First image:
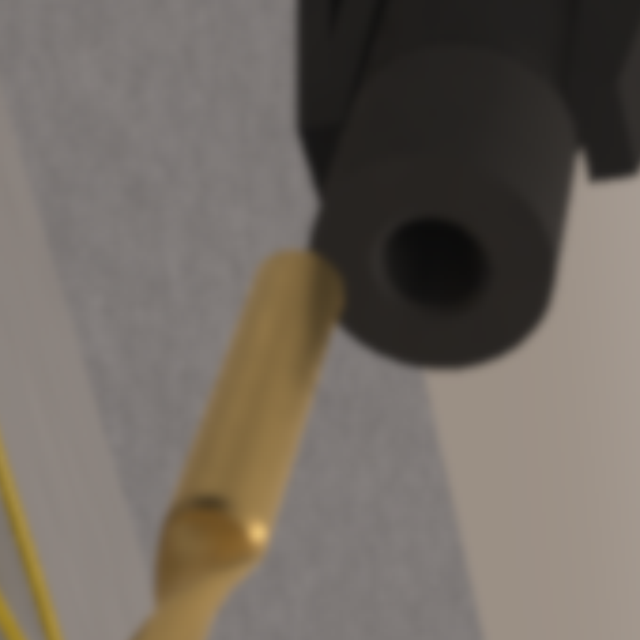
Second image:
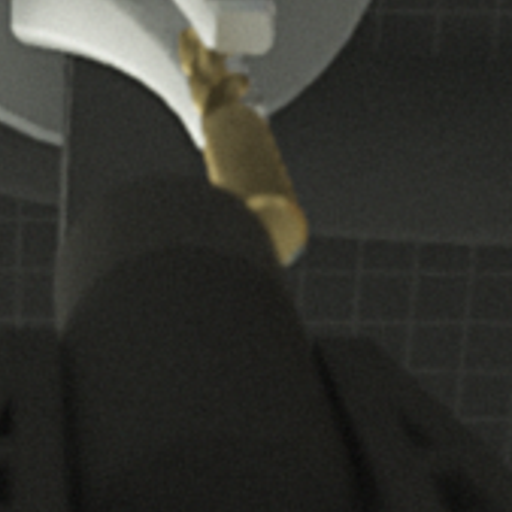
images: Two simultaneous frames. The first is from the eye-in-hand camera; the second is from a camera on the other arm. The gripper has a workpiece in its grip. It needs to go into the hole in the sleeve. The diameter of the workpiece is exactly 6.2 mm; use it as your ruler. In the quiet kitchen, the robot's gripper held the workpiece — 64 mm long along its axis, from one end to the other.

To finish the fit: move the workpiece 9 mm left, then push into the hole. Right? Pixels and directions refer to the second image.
Yes. It's already straight, so go ahead.

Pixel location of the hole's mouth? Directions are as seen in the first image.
[431, 266]

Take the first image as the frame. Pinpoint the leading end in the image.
[300, 283]

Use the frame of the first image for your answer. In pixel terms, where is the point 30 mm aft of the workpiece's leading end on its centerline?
[208, 555]

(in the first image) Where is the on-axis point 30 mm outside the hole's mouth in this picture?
[364, 528]

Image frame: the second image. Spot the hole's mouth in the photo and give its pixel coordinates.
[168, 282]

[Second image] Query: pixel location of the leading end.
[268, 235]

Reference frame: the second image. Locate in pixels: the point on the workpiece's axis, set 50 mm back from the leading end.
[216, 76]

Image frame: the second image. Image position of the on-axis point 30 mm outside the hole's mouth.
[148, 168]

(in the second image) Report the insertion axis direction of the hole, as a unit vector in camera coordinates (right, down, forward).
[0.02, 0.18, -0.98]

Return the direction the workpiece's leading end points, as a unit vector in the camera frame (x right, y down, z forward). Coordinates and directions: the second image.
[0.02, 0.18, -0.98]

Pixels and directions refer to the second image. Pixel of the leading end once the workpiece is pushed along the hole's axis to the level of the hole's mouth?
[274, 254]

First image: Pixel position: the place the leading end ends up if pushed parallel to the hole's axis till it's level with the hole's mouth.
[311, 250]
